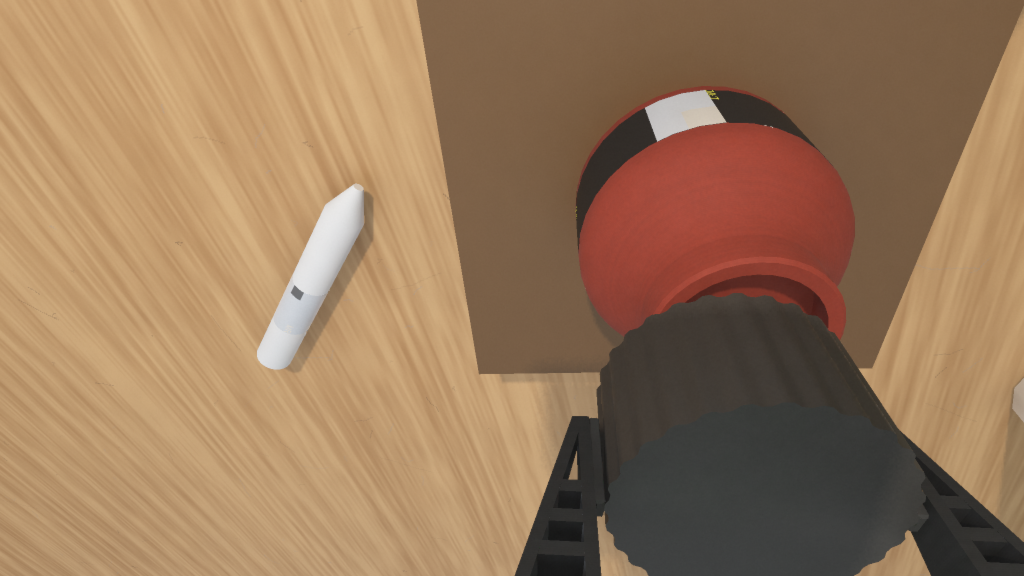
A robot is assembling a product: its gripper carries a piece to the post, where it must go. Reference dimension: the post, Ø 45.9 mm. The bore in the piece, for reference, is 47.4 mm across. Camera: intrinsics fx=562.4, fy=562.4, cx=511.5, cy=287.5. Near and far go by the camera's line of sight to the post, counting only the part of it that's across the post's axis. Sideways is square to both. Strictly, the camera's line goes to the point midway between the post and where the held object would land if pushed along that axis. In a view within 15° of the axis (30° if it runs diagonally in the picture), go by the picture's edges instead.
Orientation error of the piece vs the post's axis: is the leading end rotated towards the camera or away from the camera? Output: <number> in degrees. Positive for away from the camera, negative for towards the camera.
5
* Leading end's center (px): (718, 393)
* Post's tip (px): (743, 338)
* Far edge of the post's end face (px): (762, 396)
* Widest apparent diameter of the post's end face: 196 px
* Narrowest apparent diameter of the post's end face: 133 px
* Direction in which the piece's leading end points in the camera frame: [0.09, -0.53, 0.84]
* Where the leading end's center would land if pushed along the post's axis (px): (702, 343)
